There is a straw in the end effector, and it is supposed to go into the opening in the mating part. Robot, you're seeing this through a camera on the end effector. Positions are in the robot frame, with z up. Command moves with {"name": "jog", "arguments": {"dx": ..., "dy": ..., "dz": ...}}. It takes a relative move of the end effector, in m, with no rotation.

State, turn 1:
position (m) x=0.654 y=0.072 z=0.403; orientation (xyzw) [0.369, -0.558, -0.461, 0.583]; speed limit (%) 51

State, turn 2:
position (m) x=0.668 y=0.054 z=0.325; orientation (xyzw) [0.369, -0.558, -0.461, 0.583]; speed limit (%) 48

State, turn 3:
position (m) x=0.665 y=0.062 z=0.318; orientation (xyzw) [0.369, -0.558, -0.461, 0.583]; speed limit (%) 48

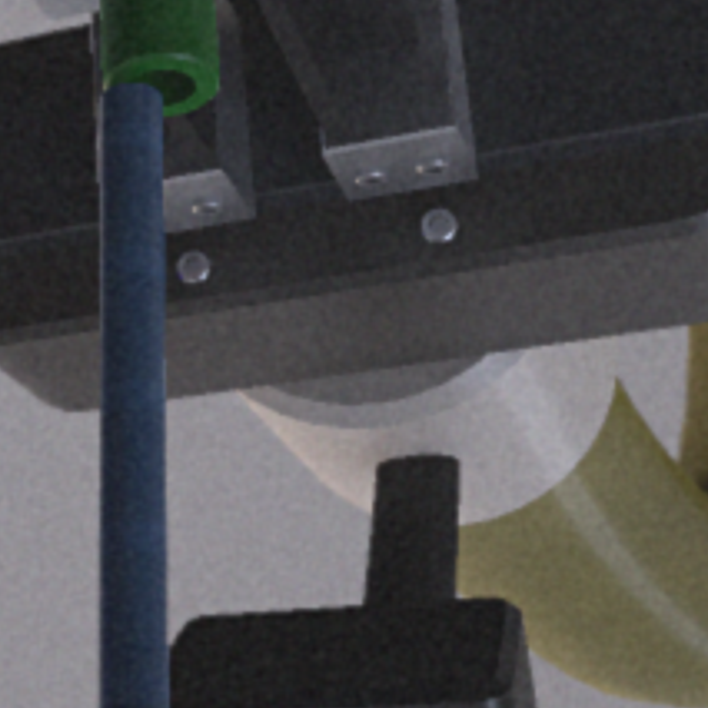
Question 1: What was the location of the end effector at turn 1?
x=0.654 y=0.072 z=0.403
